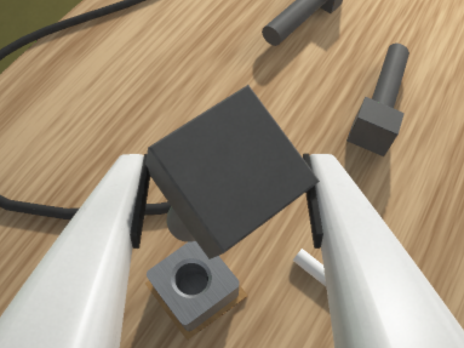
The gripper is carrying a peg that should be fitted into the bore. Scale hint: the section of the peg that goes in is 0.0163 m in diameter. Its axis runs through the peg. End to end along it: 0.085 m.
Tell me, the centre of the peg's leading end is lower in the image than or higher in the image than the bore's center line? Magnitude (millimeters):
Higher, 6.3 mm

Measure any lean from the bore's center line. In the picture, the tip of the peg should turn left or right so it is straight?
right

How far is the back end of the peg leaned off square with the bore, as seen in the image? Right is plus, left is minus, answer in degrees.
12°

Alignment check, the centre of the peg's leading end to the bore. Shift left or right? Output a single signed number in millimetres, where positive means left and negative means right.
3.5

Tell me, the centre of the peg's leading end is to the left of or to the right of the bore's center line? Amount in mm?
Right, 3.5 mm

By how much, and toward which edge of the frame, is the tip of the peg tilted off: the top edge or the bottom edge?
11° toward the top edge

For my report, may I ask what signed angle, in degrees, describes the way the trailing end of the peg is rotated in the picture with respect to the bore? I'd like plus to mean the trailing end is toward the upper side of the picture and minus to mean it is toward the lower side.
-11°

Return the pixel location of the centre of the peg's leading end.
(188, 220)

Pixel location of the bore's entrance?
(191, 278)

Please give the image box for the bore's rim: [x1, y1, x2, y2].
[174, 261, 208, 294]

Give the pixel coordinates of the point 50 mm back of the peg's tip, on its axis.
(210, 195)

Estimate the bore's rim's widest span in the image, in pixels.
34 px

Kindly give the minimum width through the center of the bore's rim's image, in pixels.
32 px

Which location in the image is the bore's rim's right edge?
(208, 278)

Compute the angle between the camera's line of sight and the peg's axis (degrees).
11 deg

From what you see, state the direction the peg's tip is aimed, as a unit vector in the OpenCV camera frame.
[-0.22, 0.28, 0.93]

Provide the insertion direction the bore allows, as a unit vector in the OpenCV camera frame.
[-0.01, 0.47, 0.88]

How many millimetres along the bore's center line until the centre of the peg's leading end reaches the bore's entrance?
Can't tell exactly from nearly end-on: probably 49 to 76 mm. A side view would help.

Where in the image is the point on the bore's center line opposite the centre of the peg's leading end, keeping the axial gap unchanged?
(178, 236)

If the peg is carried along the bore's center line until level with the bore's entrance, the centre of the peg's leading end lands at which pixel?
(198, 265)
